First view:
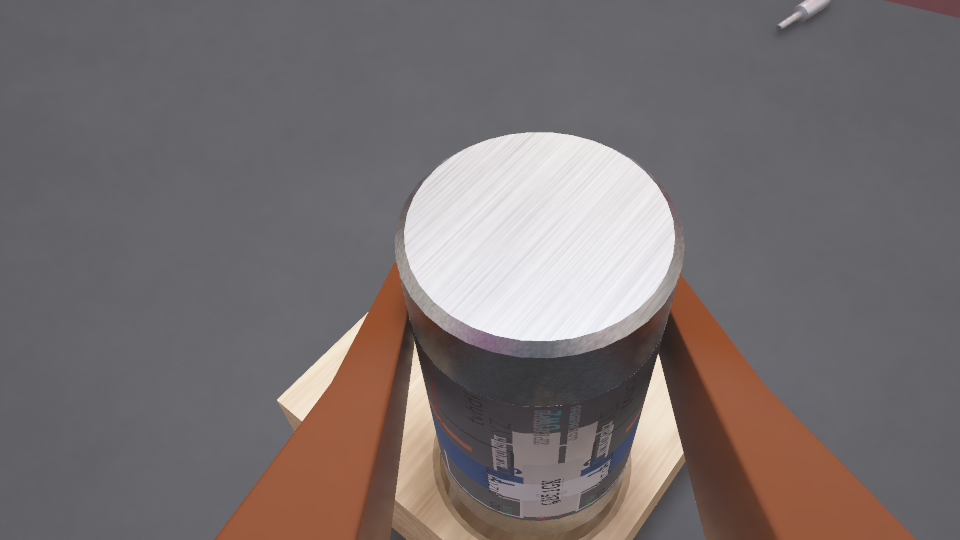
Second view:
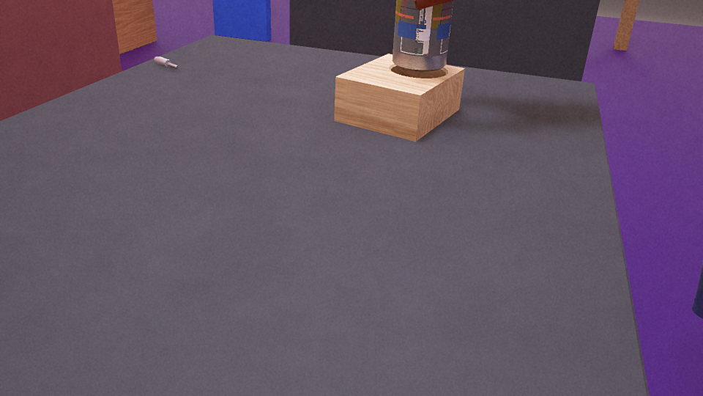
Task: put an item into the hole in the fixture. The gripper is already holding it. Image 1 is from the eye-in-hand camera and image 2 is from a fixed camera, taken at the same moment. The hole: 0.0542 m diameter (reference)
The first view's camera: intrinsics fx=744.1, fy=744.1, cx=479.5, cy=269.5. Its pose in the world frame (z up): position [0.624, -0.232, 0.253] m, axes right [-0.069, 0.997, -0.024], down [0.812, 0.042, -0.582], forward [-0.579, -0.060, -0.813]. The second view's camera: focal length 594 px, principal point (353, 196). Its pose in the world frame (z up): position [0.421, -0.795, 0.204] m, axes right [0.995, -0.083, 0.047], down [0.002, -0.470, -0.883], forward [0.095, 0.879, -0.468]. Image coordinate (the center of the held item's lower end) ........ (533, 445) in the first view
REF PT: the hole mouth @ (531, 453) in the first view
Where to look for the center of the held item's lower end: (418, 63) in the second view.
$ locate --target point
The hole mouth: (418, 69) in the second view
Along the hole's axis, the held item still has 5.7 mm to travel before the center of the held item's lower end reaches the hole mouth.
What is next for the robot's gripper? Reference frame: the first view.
It's lined up and straight, so slide it straight in.
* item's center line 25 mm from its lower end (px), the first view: (534, 406)
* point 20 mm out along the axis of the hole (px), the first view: (533, 425)
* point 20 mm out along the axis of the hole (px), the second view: (420, 49)
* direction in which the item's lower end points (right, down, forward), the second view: [-0.04, 0.87, 0.49]
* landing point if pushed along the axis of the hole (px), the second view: (418, 69)
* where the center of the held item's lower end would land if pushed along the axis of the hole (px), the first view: (533, 452)
